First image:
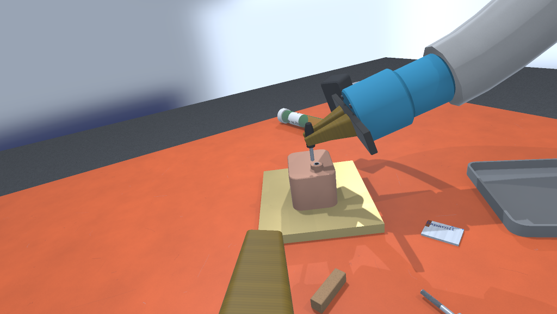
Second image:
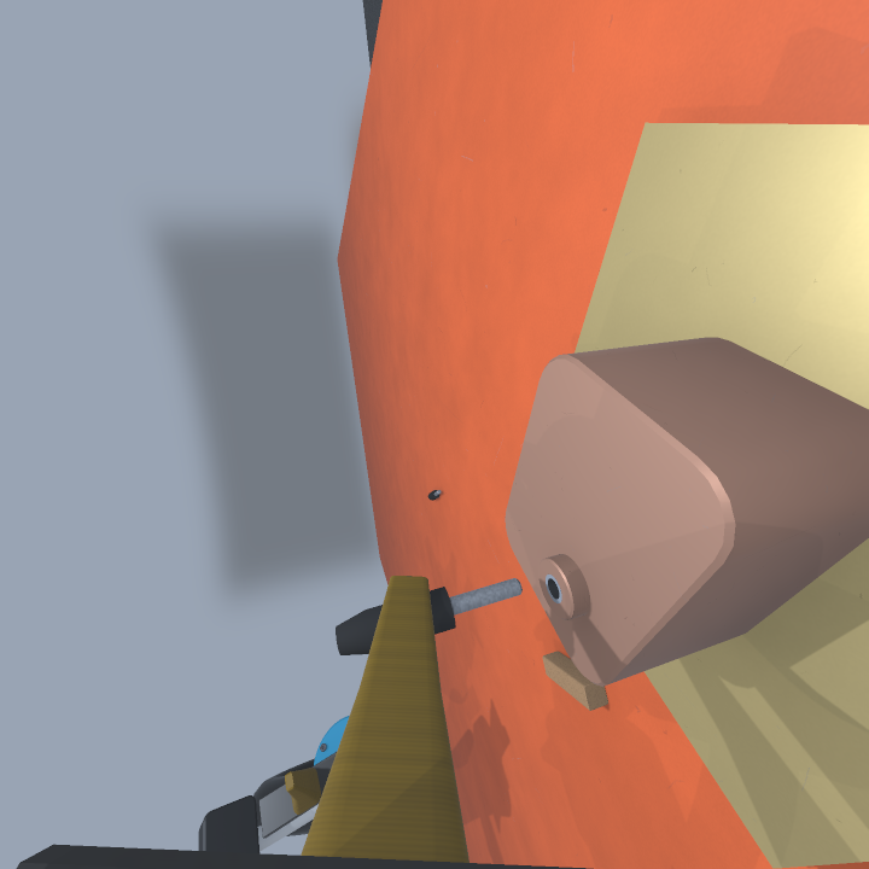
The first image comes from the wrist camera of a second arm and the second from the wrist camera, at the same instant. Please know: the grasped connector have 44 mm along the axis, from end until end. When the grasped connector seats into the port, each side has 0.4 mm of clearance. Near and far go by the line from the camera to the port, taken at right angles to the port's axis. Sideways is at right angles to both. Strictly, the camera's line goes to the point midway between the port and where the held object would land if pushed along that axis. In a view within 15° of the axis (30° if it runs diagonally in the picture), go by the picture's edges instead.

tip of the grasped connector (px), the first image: (312, 160)
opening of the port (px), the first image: (316, 163)
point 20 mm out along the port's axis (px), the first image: (315, 147)
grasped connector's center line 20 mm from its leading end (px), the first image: (310, 144)
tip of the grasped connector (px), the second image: (519, 585)
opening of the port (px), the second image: (553, 588)
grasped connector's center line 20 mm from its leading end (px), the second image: (441, 609)
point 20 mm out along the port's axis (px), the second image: (474, 611)
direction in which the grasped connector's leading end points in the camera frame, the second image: [0.96, -0.21, 0.17]
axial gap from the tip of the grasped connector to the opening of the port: 6.0 mm
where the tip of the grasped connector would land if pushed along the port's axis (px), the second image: (541, 579)
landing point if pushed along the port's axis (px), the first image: (313, 165)
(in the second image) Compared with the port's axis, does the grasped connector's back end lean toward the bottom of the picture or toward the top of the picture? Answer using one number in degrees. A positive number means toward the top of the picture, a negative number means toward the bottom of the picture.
-1
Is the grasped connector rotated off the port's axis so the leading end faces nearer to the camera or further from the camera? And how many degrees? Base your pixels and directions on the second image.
nearer, 5°
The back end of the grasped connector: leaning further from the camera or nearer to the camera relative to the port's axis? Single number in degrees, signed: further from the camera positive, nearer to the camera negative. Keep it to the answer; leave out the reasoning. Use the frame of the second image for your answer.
5
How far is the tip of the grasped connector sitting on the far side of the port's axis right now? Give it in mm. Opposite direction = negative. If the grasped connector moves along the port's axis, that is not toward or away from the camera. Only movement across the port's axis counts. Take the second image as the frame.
4.6
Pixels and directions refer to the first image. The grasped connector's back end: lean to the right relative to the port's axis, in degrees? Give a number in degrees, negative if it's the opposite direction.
-1
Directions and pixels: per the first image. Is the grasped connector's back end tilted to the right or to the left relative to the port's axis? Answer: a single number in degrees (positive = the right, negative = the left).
-1
